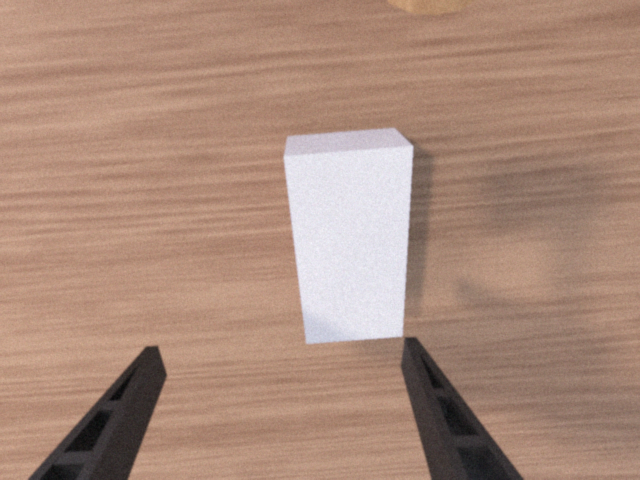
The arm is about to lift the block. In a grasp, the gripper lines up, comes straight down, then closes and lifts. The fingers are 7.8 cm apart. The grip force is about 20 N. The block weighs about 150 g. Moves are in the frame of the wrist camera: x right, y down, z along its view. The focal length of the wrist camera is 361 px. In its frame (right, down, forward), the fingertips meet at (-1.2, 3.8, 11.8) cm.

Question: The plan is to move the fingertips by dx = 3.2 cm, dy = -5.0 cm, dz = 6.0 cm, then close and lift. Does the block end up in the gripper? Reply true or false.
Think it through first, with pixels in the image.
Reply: Open fingertips: (281, 218) and (439, 214)
Their height above the table: 1.1 cm
Way in: clear.
The fingers overlap it by 2.2 cm from their tips.
Width at the pads: 5.0 cm
Once gripped, the pads press on it head-on.
Weight: about 150 g
Center of mass: (348, 241), 1.1 cm horizontally from the middle of where it's gripped
The pads can hold that.
Answer: true
